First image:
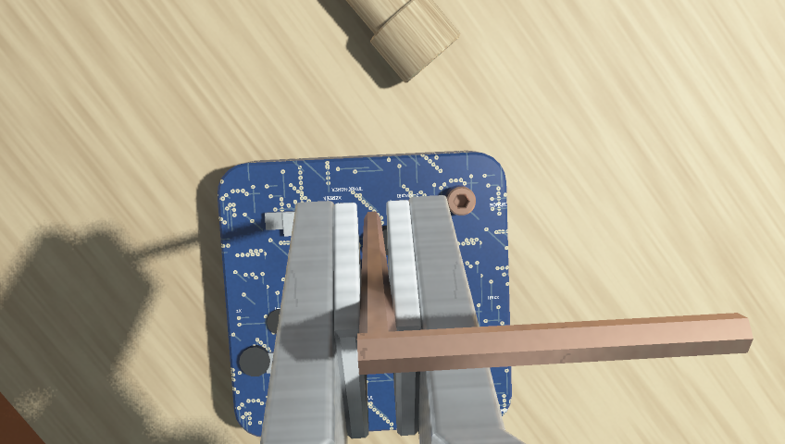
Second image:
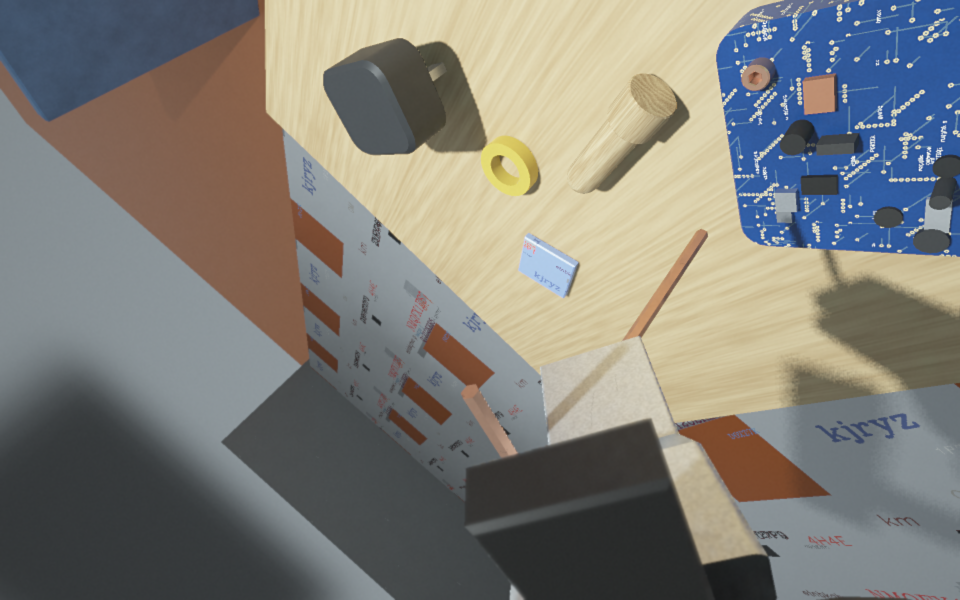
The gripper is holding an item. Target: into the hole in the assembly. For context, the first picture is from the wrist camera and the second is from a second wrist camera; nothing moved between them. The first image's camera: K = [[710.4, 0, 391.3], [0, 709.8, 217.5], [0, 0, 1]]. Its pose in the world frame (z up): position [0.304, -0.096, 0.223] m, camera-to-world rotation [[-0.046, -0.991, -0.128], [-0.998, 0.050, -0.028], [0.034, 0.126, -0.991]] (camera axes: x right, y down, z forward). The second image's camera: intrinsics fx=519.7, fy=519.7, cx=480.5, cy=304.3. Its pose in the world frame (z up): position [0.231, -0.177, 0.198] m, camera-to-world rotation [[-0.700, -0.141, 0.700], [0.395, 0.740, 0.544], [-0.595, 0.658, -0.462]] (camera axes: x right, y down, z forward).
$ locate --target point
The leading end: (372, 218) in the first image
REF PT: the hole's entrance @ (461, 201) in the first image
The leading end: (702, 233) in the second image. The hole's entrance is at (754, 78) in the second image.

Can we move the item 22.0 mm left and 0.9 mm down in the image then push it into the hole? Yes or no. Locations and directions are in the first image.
No. That move goes the wrong way. Shift the item 22.0 mm right and 0.9 mm down in the image. Then guide it straight in.
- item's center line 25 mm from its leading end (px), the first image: (373, 239)
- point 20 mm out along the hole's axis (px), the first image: (473, 210)
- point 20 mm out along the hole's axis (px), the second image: (726, 115)
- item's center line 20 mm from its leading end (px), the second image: (669, 282)
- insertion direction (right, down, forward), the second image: [0.59, -0.66, 0.46]
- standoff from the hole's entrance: 39.3 mm
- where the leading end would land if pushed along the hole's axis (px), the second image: (756, 153)
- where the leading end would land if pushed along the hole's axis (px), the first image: (371, 198)

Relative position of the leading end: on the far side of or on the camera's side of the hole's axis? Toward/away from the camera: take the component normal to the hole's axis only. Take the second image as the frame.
far side

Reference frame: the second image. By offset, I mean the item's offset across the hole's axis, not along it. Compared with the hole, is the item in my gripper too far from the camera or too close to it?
It's too far from the camera.
